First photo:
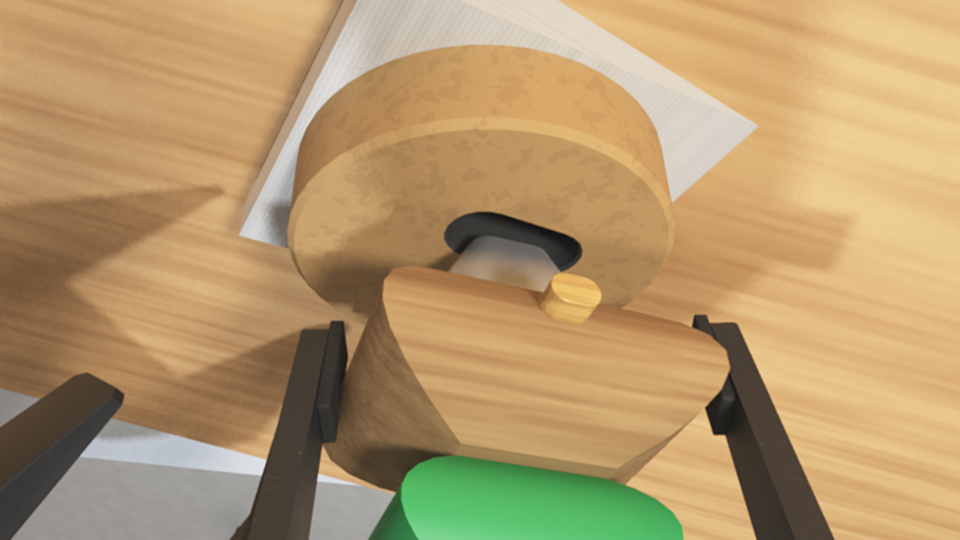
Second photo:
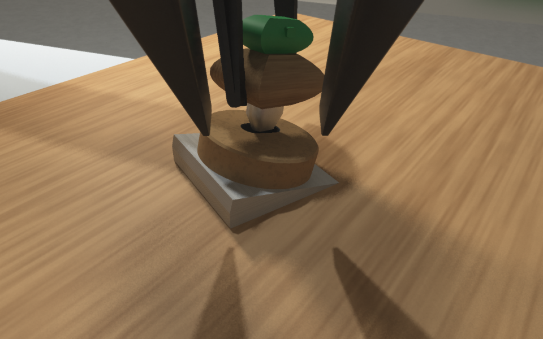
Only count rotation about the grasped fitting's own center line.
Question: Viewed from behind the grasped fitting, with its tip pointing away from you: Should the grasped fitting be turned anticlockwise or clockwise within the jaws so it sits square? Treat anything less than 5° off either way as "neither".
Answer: anticlockwise
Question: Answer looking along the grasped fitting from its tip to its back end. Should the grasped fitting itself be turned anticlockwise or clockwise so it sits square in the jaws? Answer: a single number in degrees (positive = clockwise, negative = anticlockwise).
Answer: 19
